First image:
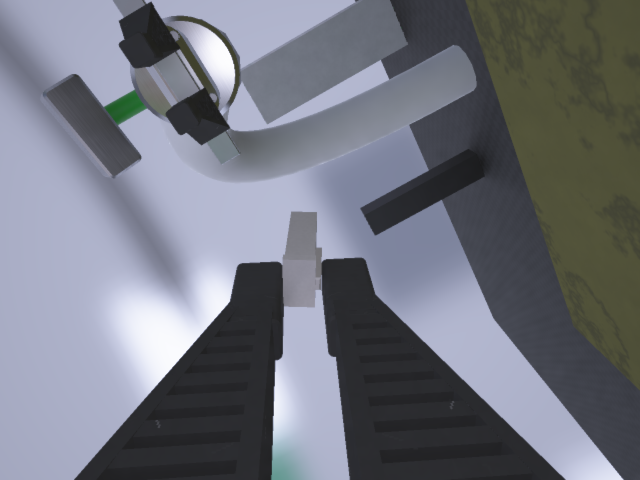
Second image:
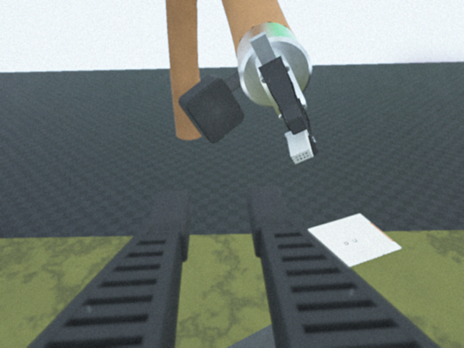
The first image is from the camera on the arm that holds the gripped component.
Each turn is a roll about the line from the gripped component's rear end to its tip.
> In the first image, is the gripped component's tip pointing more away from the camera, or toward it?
away
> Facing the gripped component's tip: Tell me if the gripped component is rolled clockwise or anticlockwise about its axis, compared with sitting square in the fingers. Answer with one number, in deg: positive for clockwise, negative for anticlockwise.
-2
